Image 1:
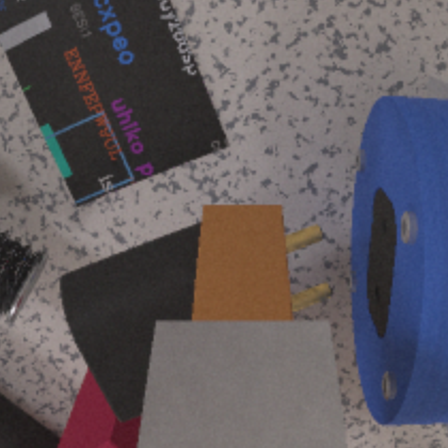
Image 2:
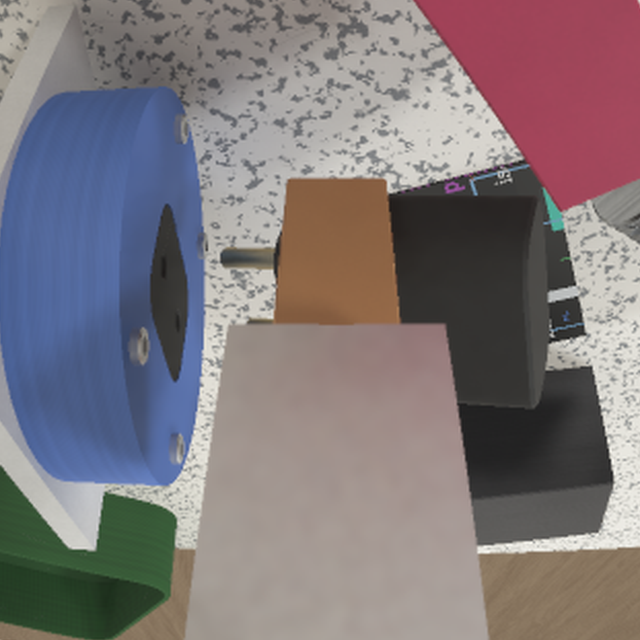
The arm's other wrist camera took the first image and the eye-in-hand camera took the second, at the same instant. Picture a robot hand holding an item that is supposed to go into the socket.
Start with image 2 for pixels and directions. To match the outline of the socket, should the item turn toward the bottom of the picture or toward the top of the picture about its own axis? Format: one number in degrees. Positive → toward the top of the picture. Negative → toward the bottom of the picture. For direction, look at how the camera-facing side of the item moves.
-12.9

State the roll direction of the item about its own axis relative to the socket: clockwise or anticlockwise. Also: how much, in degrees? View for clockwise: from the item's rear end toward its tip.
Clockwise, 12.9 degrees

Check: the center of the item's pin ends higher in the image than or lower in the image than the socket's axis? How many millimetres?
Higher, 0.2 mm

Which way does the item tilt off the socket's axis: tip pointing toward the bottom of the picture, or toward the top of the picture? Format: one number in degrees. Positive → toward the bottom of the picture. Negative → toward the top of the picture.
-1.9

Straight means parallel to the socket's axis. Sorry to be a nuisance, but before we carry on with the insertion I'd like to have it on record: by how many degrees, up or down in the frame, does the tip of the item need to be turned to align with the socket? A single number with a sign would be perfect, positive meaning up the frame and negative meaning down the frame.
-1.9°

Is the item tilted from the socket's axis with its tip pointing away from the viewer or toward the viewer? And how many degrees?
Away, 21.8 degrees

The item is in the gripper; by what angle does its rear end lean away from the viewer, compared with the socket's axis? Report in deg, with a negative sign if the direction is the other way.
-21.8
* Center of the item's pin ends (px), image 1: (325, 261)
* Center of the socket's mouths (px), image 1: (380, 262)
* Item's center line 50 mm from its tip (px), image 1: (141, 332)
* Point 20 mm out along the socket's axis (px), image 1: (303, 261)
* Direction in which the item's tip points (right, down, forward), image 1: [0.93, -0.36, 0.10]
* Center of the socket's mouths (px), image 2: (171, 294)
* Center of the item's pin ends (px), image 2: (236, 293)
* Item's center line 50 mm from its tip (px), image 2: (468, 302)
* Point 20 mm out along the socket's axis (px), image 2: (263, 294)
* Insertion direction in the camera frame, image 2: [-1.00, 0.00, 0.00]
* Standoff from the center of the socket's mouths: 14.2 mm
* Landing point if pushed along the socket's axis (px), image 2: (171, 293)
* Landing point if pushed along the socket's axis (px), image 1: (379, 262)
